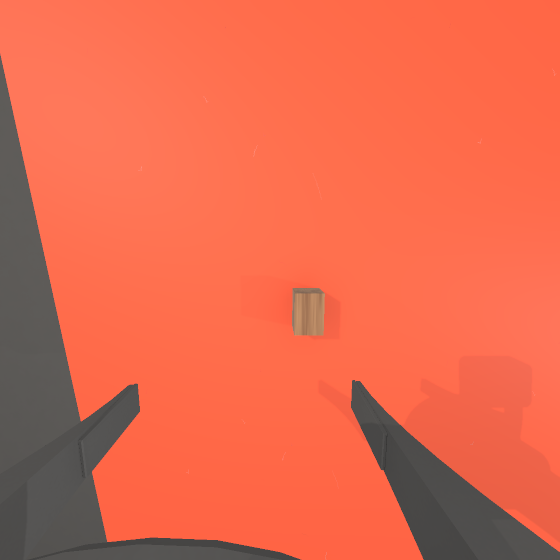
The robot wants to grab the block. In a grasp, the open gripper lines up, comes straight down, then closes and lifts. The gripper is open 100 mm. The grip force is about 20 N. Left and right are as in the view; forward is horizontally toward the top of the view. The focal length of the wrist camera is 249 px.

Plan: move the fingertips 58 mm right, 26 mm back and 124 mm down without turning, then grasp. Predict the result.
The fingers miss it, and close on air.
